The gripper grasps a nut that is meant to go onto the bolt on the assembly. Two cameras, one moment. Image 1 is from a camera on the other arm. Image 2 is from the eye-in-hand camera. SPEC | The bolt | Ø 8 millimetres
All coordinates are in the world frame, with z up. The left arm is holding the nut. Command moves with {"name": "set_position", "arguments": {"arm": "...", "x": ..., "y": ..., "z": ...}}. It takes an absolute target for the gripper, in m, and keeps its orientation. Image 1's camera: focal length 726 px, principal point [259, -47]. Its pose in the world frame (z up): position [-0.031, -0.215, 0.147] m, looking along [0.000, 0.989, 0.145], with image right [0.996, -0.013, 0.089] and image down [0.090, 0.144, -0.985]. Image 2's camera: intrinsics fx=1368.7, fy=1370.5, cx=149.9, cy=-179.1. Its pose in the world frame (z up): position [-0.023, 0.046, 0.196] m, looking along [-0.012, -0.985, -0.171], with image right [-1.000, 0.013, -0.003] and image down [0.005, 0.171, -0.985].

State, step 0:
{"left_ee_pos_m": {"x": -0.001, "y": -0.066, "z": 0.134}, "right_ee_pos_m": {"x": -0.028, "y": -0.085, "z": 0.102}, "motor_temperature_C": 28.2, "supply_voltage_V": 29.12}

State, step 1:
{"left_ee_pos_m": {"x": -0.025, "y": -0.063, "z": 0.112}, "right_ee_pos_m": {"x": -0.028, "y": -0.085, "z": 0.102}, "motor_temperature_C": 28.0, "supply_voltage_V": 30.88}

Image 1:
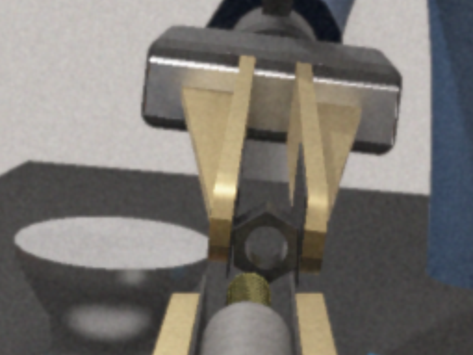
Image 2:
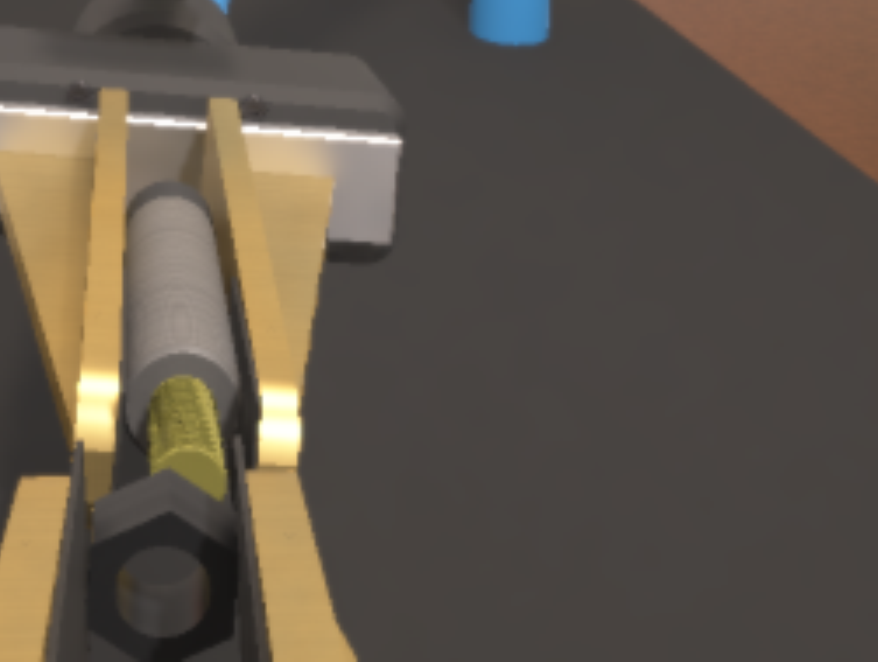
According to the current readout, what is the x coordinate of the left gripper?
-0.025 m

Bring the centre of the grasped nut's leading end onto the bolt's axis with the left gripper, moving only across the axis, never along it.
{"name": "set_position", "arguments": {"arm": "left", "x": -0.028, "y": -0.063, "z": 0.110}}
